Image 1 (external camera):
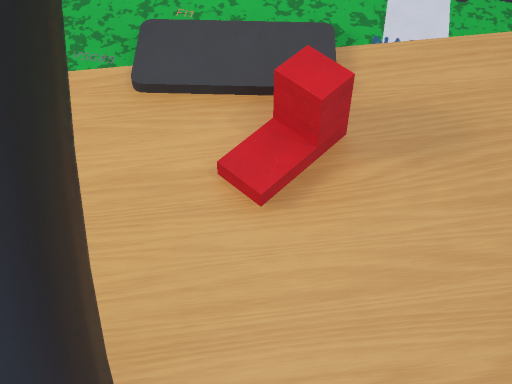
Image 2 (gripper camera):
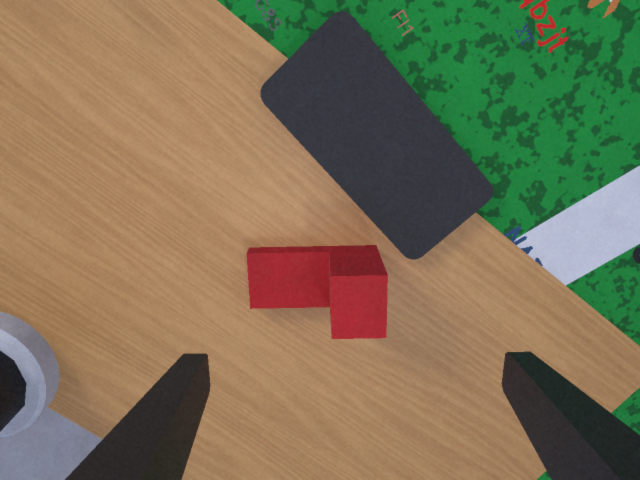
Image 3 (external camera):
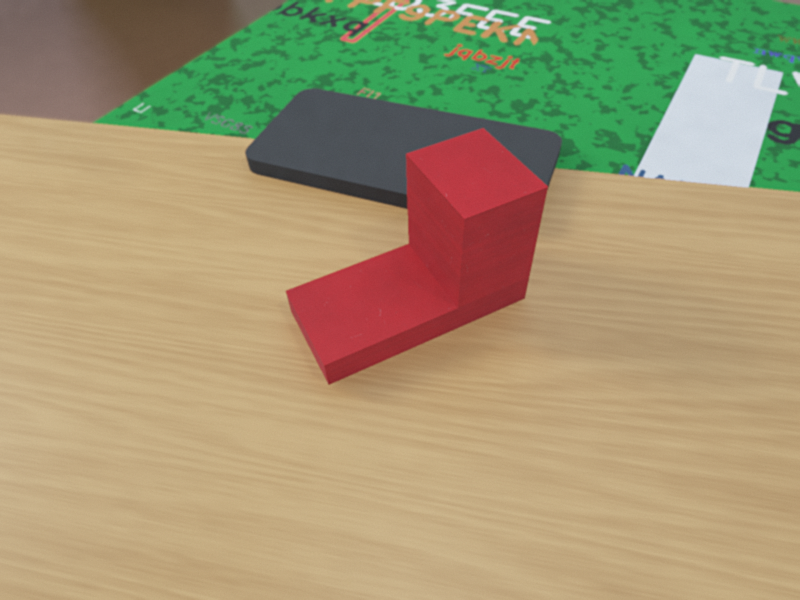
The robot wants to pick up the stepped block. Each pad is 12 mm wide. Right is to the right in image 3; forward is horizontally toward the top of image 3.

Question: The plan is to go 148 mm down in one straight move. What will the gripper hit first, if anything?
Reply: Nothing
